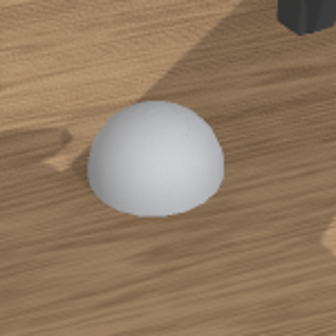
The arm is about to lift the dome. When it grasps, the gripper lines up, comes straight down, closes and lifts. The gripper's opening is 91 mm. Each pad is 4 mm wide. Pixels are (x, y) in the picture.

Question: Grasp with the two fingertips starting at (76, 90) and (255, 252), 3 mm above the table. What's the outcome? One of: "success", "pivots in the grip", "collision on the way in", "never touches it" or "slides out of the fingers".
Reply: success
